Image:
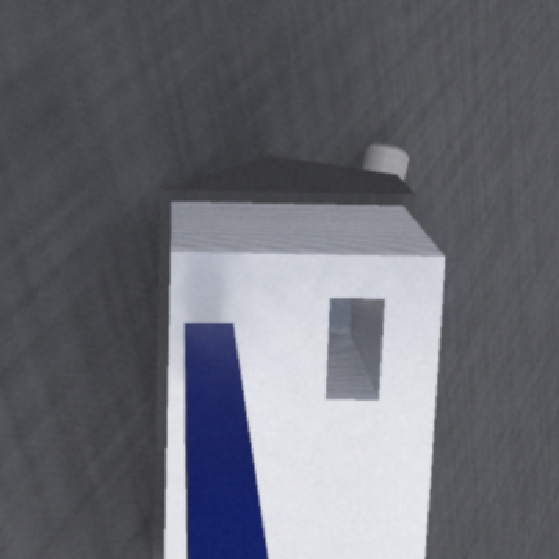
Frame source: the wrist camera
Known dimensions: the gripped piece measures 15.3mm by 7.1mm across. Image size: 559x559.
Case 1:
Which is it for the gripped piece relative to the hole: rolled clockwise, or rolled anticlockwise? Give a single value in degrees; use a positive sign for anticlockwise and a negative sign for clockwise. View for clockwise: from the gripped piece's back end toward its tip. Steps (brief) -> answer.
Across its tip, its midline runs from x=191, y=369 to x=225, y=369
Matched to the hole, that would run from x=191, y=369 to x=225, y=370
So it's rolled about 1° anticlockwise
Answer: 1
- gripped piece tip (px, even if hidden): x=208, y=369
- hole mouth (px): x=354, y=349
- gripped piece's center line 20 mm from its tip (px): x=213, y=431
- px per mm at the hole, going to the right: 6.6
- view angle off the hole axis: 24 degrees
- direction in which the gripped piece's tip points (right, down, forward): [0.00, -0.19, 0.98]
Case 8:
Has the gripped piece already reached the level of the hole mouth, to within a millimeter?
no
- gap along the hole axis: 7.4 mm
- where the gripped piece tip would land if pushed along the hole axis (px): x=207, y=350
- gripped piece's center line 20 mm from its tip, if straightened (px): x=213, y=431
